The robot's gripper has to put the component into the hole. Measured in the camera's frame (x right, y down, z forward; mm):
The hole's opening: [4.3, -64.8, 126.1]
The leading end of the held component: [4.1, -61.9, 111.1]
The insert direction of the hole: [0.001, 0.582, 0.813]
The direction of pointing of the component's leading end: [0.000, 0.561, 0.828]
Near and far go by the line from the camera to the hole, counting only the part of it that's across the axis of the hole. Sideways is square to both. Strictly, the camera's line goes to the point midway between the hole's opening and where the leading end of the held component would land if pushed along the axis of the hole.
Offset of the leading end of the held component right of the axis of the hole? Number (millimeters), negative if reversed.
0

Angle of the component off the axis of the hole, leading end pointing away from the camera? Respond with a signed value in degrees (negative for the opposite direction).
1.5

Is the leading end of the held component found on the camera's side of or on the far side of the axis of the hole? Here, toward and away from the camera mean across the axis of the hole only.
camera's side

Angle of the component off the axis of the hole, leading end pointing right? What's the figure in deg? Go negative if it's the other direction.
-0.1
